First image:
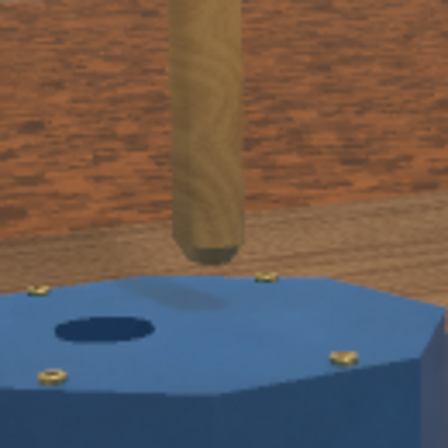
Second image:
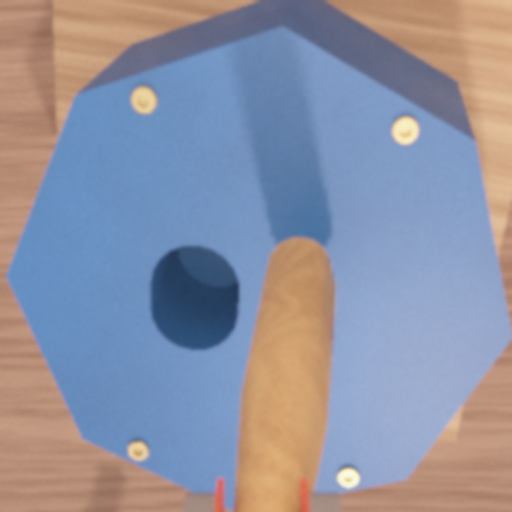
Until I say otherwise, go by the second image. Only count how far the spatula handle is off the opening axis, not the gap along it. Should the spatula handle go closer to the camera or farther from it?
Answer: Farther

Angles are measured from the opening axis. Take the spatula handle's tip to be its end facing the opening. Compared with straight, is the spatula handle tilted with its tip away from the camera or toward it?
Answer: It's tilted with its tip toward the camera.

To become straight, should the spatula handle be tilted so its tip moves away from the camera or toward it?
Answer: It should be tilted so its tip moves away from the camera.

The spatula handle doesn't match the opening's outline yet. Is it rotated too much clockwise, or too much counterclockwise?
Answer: It's rotated too much counterclockwise.

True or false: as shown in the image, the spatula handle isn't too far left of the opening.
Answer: True

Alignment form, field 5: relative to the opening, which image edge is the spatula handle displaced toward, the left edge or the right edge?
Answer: Right edge

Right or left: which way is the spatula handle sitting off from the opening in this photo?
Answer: right
